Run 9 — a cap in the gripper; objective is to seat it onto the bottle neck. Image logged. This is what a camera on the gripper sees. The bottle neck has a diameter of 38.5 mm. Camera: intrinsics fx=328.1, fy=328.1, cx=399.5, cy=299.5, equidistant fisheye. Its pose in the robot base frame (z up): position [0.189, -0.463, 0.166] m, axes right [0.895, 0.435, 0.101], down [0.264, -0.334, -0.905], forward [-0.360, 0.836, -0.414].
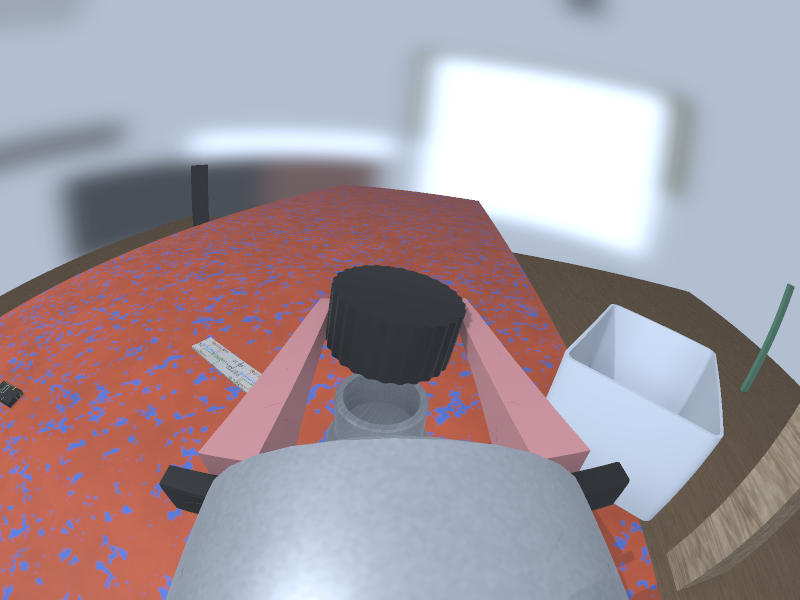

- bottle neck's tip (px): (381, 396)
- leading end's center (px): (388, 343)
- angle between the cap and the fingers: 88°
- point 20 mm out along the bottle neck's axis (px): (385, 356)
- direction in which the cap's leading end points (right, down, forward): [-0.20, 0.88, 0.42]
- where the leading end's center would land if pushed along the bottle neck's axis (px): (383, 394)
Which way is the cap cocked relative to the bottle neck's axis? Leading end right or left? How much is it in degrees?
left, 6°
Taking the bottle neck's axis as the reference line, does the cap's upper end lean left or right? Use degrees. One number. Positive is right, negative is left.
+6
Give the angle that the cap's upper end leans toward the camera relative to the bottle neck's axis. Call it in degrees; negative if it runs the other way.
+1
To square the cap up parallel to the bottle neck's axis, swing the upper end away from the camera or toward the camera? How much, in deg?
away, 1°
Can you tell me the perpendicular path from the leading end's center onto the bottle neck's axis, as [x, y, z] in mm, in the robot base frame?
[0.0, -1.3, 0.0]
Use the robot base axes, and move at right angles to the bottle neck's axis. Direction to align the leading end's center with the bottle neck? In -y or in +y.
-y
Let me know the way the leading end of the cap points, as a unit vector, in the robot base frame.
[-0.10, -0.03, -0.99]
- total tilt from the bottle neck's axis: 6°
